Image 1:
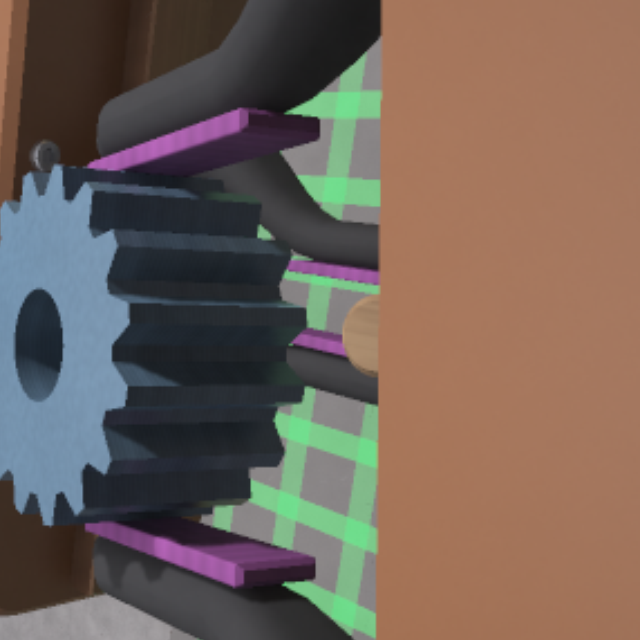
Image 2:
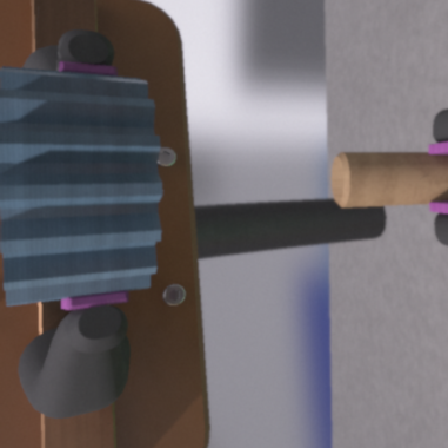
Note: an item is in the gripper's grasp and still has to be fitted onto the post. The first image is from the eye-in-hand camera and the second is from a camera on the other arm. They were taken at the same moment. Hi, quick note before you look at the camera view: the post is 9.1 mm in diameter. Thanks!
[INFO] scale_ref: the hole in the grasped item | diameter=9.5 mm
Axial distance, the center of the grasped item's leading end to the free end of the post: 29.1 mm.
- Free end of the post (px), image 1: (375, 336)
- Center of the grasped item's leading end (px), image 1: (193, 346)
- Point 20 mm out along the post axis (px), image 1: (256, 343)
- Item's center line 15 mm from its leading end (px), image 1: (42, 345)
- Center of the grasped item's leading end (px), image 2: (140, 183)
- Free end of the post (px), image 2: (337, 179)
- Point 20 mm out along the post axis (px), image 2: (207, 182)
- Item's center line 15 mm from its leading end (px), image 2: (10, 186)
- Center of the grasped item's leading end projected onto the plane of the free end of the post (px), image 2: (337, 180)
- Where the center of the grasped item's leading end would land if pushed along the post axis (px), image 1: (376, 335)
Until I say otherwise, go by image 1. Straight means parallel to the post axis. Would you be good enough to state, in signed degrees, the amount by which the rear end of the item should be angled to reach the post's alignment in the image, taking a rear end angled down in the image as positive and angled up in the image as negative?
+3°
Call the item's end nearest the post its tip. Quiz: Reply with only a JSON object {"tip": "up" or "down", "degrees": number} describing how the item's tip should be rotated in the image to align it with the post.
{"tip": "up", "degrees": 3}
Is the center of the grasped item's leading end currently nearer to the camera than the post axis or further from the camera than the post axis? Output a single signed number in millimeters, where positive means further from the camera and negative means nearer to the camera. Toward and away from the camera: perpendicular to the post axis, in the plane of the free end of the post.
0
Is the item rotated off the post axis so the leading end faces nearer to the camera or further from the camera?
Nearer
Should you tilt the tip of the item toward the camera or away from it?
away
